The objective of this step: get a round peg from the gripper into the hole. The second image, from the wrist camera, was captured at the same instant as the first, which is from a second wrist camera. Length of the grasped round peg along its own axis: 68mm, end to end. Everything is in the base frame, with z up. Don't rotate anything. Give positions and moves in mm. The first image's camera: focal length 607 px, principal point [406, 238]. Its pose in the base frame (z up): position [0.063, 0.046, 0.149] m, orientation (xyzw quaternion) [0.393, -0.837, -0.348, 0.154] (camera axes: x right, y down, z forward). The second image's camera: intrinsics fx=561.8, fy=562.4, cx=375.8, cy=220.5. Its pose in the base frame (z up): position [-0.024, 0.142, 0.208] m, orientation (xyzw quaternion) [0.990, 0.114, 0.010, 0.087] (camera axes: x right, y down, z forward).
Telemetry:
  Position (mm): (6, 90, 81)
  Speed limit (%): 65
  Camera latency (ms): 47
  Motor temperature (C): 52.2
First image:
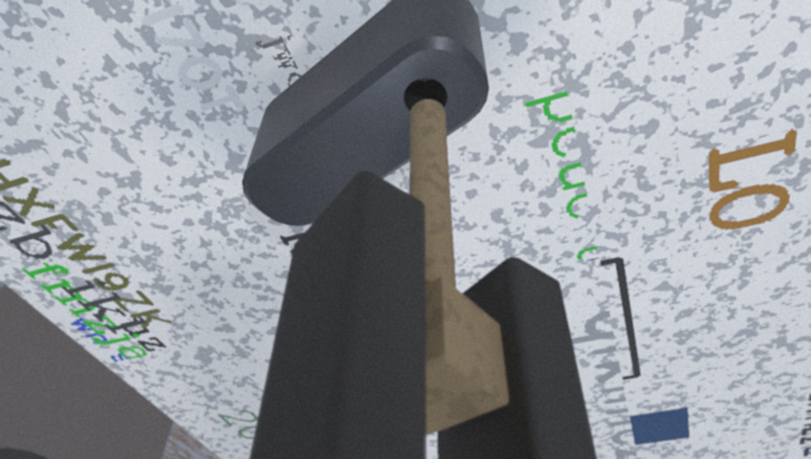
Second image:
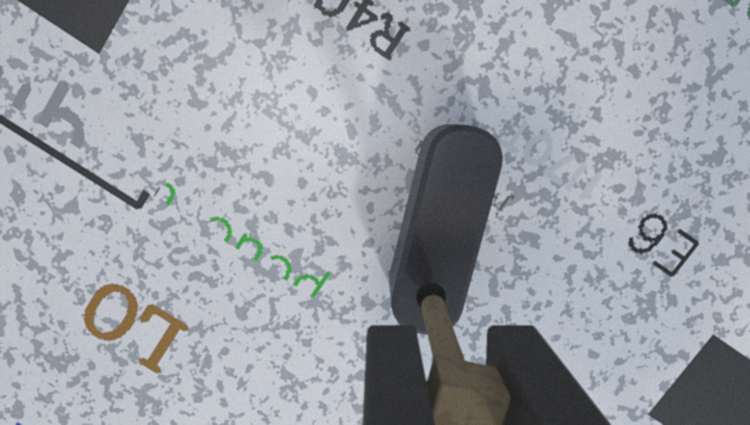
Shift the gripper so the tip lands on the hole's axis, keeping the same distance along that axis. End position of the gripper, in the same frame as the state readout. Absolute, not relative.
(6, 91, 81)
